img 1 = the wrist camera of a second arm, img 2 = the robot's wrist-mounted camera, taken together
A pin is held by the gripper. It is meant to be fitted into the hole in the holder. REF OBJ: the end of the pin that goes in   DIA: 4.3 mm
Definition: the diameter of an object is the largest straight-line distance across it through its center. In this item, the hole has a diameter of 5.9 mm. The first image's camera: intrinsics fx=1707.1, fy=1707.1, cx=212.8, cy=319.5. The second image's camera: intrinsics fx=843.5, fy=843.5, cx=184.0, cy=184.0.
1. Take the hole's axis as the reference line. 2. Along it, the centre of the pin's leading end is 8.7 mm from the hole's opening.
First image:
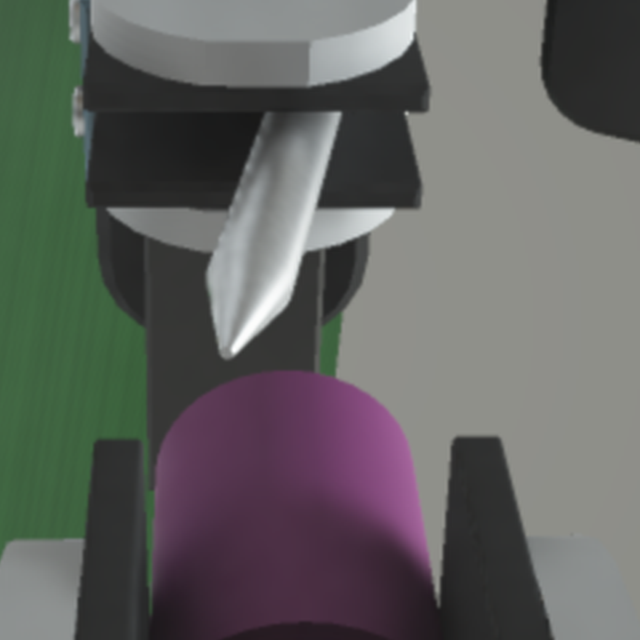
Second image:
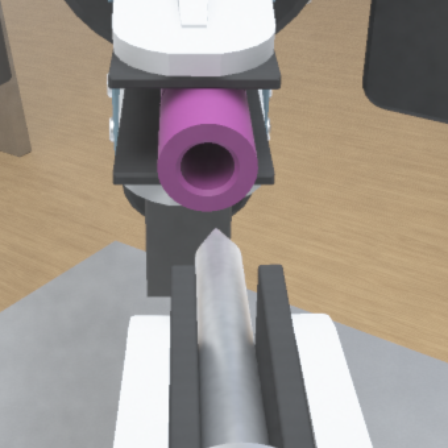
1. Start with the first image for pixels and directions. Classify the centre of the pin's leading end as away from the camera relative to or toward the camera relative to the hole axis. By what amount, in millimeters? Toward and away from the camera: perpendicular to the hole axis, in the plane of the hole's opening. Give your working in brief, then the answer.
The first image: leading end at (226, 352), hole at (284, 477)
The second image: leading end at (216, 231), hole at (207, 168)
Let g be the gap along the axis, d the offset away from the first image's camera, and s the offset to the right in the first image
s ≈ -2.3 mm
In the first image it looks 5.9 mm out along the axis: 0.6 g - 0.8 d - 0.02 s = 5.9
In the second image it looks 0.5 mm across the axis (right is positive): -0.99 d + 0.11 s = 0.5
Solving: g = 8.7 mm, d = -0.8 mm
Answer: Toward, 0.8 mm

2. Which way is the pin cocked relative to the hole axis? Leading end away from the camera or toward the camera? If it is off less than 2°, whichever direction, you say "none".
none

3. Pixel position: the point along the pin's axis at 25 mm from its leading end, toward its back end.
(299, 125)

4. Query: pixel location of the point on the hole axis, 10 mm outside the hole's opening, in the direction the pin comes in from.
(276, 348)

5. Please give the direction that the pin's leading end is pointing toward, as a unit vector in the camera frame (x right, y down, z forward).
[-0.18, 0.51, -0.84]

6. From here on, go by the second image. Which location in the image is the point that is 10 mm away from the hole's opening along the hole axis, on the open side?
(210, 219)

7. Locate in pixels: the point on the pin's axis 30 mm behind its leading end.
(231, 410)

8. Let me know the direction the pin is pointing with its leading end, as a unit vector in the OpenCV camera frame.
[0.00, -0.34, 0.94]

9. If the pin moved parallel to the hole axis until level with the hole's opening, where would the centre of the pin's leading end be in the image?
(213, 187)

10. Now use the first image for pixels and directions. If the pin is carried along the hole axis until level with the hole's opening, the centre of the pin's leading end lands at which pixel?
(228, 466)
